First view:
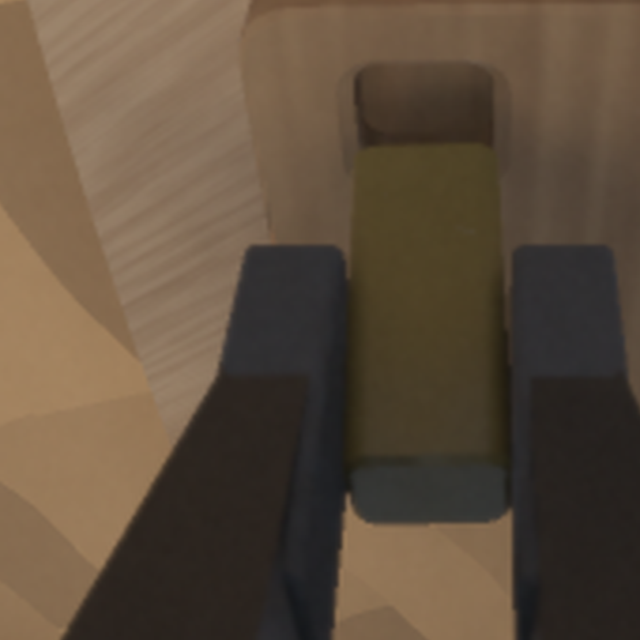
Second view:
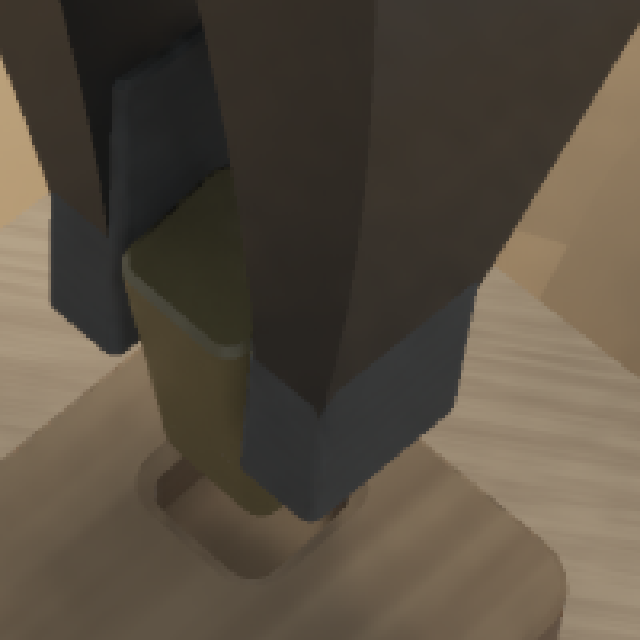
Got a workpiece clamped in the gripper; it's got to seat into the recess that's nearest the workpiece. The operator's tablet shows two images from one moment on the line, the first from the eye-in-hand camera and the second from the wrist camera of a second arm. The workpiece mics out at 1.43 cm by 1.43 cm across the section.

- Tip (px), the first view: (427, 185)
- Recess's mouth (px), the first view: (424, 129)
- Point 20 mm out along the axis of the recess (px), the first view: (418, 262)
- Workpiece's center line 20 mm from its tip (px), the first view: (428, 355)
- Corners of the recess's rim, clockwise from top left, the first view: (349, 74), (495, 72), (494, 180), (360, 181)
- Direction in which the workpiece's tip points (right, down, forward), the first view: [-0.04, -0.81, 0.59]
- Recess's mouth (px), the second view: (252, 483)
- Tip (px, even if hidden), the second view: (262, 429)
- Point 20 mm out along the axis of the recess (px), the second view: (254, 368)
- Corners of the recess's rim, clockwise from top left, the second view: (140, 482), (252, 389), (363, 483), (252, 581)
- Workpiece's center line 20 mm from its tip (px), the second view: (243, 333)
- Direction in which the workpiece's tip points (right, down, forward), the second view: [0.08, 0.47, 0.88]
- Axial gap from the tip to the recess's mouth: 9.7 mm
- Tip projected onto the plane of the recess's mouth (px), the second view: (260, 483)
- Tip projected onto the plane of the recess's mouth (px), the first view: (429, 124)

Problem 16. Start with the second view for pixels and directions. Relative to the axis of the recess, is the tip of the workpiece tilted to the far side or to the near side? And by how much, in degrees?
Far side, 8 degrees

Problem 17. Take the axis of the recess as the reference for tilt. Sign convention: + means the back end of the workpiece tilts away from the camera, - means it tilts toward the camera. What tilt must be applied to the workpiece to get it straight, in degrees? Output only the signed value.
+8

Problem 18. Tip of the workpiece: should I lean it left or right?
Left.

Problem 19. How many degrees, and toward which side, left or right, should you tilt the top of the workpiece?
5 degrees, right

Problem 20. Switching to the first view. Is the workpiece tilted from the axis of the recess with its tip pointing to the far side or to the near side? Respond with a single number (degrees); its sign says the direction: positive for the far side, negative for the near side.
-9

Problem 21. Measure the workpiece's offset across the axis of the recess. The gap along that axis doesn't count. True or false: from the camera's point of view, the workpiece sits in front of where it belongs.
True

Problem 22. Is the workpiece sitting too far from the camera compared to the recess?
No
